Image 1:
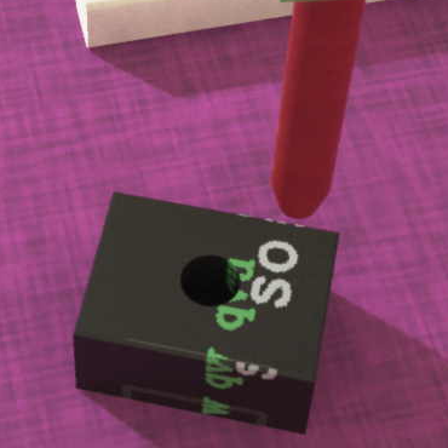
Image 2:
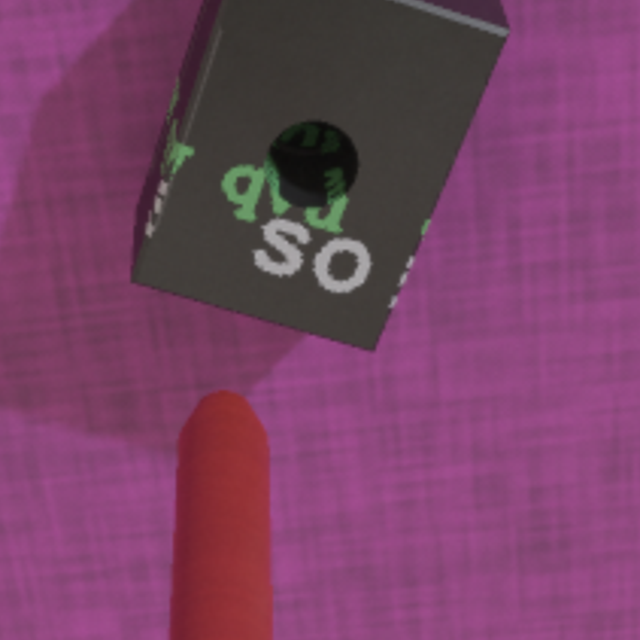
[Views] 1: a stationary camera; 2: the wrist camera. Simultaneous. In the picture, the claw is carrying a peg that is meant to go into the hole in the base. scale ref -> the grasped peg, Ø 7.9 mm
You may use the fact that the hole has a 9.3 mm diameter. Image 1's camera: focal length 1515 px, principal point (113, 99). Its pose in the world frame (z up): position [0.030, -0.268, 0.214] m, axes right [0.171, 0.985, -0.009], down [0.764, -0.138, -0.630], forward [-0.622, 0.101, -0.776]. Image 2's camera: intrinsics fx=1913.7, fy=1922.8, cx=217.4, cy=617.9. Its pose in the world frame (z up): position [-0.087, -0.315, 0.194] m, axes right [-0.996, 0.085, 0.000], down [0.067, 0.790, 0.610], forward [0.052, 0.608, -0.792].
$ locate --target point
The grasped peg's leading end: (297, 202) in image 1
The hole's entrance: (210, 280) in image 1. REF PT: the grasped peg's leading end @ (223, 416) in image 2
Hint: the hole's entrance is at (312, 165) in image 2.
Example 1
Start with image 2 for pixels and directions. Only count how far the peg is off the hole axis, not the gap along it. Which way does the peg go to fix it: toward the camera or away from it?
Toward the camera, 9 mm.
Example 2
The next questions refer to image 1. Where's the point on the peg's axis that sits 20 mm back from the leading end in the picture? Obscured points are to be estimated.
(312, 109)
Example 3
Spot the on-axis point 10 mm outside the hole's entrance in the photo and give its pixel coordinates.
(213, 244)
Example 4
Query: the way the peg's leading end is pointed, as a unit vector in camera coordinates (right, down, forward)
[0.00, 0.62, 0.78]
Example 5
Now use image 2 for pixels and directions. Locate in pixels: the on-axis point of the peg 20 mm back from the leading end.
(222, 548)
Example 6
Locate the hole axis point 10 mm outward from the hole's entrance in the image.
(316, 210)
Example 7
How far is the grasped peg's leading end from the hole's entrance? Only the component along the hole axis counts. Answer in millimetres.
32 mm
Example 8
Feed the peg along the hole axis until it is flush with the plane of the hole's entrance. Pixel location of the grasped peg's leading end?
(223, 250)
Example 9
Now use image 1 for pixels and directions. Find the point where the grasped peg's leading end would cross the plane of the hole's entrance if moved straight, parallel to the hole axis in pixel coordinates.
(279, 325)
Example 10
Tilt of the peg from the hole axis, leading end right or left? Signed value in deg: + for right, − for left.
0
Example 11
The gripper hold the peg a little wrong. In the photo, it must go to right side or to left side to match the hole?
Left side
